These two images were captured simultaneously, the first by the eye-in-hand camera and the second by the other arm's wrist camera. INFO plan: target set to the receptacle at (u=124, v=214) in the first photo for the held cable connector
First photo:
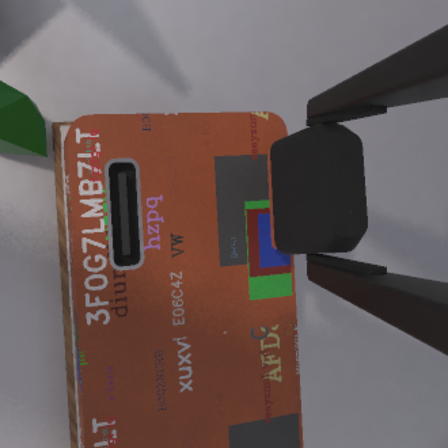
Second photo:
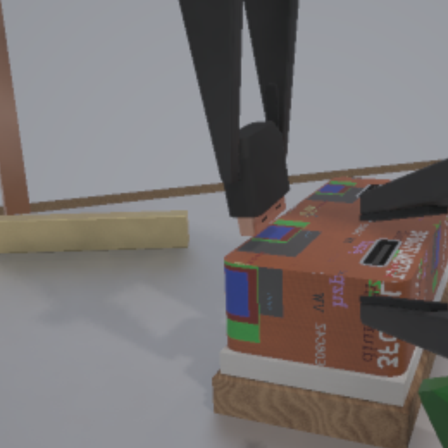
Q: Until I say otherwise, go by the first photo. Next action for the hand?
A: Swing the held cable connector's rear end 6 deg left and 7 deg down in the image, pivoting on its leading end. Turn it 3 deg counterclockwise, as seen from its rear end. Shift the held cable connector 45 mm left and 4 mm down in the image. Then guide it straight in.
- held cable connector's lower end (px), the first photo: (279, 199)
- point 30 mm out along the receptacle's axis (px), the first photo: (141, 219)
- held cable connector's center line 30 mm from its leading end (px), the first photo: (336, 186)
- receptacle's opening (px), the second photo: (381, 252)
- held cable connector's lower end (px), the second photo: (264, 221)
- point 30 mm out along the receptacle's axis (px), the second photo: (385, 169)
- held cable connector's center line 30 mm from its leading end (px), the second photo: (251, 143)
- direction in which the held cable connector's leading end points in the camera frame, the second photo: [0.15, 0.91, 0.39]
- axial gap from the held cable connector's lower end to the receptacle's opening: 8 mm
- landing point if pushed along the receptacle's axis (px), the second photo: (264, 241)
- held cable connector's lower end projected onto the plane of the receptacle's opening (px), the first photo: (269, 198)
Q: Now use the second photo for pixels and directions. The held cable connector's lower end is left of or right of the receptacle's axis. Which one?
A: left
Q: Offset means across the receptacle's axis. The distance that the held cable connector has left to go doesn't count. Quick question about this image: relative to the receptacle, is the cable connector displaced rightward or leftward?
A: It's displaced leftward.
